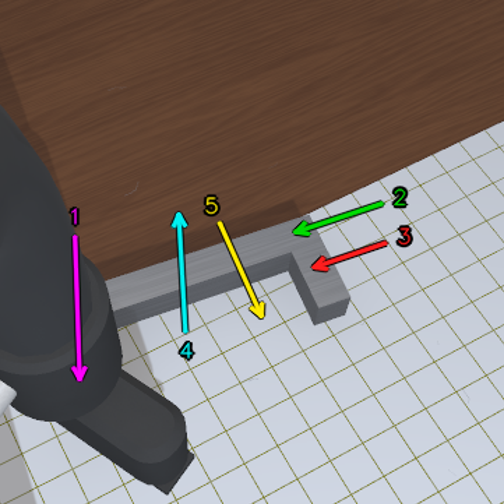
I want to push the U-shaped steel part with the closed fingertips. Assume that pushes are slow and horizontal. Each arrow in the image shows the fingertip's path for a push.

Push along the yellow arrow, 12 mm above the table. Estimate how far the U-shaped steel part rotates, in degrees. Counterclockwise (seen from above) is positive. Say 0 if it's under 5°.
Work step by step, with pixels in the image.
The push goes from [219, 223] to [261, 316].
In the image, it goes mostly down.
The center of mass is at [199, 291].
The push's line passes right of the center of mass.
Pushing down, right of the center of mass, turns it clockwise.
Answer: -32
